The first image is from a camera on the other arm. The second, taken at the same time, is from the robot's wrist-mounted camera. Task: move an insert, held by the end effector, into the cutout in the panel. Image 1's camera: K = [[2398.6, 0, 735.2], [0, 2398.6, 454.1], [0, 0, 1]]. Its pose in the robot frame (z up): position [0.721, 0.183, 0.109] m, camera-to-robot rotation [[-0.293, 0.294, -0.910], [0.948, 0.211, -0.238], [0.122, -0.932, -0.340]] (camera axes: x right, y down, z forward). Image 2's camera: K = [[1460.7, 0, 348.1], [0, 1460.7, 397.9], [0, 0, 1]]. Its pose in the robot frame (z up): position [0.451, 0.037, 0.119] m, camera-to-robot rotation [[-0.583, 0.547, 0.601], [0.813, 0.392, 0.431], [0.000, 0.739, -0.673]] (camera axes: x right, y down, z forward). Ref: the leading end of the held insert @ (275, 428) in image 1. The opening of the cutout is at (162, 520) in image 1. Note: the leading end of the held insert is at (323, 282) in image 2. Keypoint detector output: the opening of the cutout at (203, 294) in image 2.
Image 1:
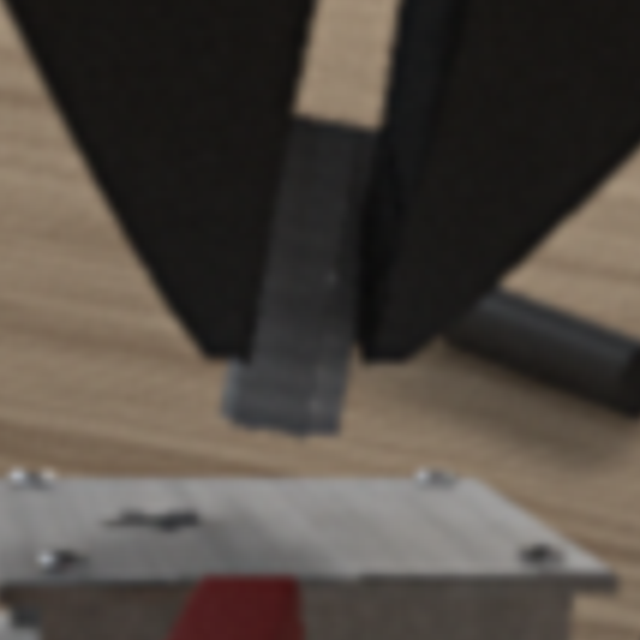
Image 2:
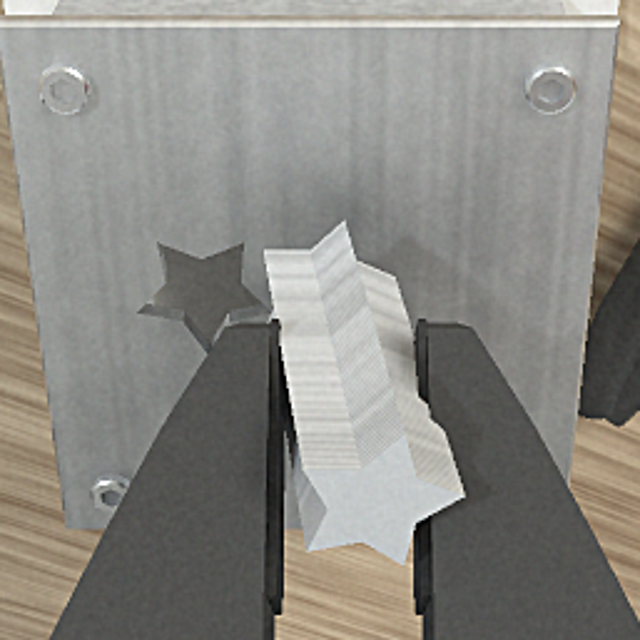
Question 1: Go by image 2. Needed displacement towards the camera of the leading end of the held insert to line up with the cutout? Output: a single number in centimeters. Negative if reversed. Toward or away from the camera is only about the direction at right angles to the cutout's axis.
-0.7
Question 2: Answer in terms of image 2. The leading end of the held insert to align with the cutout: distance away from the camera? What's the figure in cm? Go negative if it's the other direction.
0.7
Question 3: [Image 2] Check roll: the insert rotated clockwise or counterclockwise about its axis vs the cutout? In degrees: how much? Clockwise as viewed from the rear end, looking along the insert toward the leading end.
Counterclockwise, 19°
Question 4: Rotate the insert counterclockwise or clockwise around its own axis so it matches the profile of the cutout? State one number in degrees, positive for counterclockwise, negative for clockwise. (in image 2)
-19
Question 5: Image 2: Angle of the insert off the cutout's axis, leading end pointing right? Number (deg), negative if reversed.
-8
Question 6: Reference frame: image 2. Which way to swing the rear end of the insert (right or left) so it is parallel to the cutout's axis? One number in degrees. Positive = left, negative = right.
8
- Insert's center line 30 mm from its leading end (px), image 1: (326, 121)
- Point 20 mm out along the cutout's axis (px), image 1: (166, 306)
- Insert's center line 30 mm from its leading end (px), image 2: (376, 502)
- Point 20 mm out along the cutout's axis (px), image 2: (183, 419)
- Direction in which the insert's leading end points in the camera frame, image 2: [-0.14, -0.57, 0.81]
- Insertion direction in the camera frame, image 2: [0.00, -0.57, 0.82]
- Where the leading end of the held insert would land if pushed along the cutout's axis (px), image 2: (324, 238)
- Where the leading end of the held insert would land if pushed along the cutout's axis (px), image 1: (274, 509)
